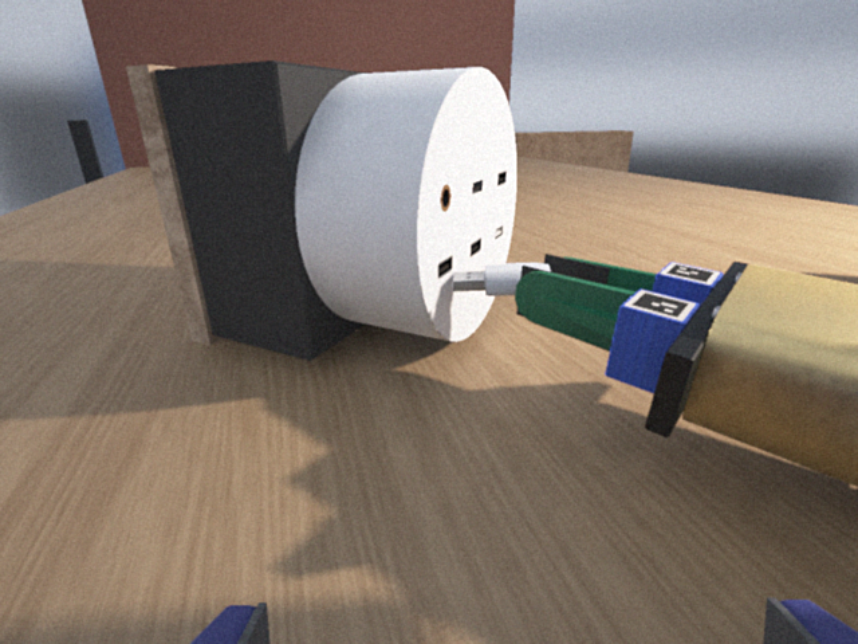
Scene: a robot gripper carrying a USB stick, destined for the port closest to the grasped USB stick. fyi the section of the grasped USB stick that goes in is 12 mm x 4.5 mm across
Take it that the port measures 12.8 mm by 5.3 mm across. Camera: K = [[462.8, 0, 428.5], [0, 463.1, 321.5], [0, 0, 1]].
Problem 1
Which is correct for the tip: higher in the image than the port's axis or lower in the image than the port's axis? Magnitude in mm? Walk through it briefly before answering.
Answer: Tip at (453, 281), port at (445, 266)
Gap along the axis ≈ 2.2 mm
Pushed straight in, it lands at (448, 280)
Its miss has a component of 13.6 px toward the bottom of the picture
Scale that way ≈ 2.64 px/mm
Offset = 13.6 / 2.64 = 5.2 mm
So: 5.2 mm lower
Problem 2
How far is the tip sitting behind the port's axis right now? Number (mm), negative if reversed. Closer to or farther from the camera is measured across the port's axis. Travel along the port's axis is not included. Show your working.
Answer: Tip at (453, 281), port at (445, 266)
Gap along the axis ≈ 2.2 mm
Pushed straight in, it lands at (448, 280)
Its miss has a component of 5.1 px away from the viewer
Scale that way ≈ 1.03 px/mm
Offset = 5.1 / 1.03 = 5.0 mm
So: +5.0
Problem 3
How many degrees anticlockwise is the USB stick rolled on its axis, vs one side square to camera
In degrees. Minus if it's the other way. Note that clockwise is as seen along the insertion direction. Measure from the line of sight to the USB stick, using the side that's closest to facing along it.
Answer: +18
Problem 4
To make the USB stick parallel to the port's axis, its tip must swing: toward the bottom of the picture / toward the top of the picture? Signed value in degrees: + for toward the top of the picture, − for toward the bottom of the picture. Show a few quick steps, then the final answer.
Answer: Tip at (453, 281)
20 mm back along its center line: (506, 279)
If it were straight, that would be at (503, 289)
The difference has a component of 9.8 px toward the top of the picture
At about 2.7 px/mm, that's 9.8 / 2.7 = 3.6 mm
Its rear end leans asin(3.6 / 20) = 10° that way, so its tip points toward the bottom of the picture
So: +10
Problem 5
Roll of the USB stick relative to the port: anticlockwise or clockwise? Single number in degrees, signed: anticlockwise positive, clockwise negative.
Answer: 0
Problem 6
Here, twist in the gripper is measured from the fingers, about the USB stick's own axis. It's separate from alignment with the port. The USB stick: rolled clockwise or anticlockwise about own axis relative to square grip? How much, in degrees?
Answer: 1° anticlockwise
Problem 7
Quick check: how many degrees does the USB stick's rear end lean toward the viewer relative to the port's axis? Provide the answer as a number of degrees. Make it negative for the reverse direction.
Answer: -17
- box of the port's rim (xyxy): [438, 255, 452, 278]
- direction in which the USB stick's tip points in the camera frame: [-0.99, 0.03, 0.14]
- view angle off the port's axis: 67°
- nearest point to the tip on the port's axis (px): (450, 267)
